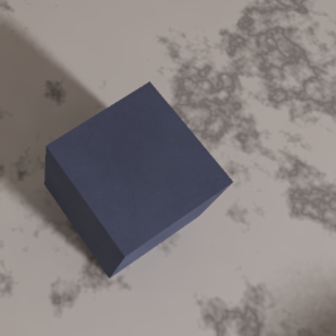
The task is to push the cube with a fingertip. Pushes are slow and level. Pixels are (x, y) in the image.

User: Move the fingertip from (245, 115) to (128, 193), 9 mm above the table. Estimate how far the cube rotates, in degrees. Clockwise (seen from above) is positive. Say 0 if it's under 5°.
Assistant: 0
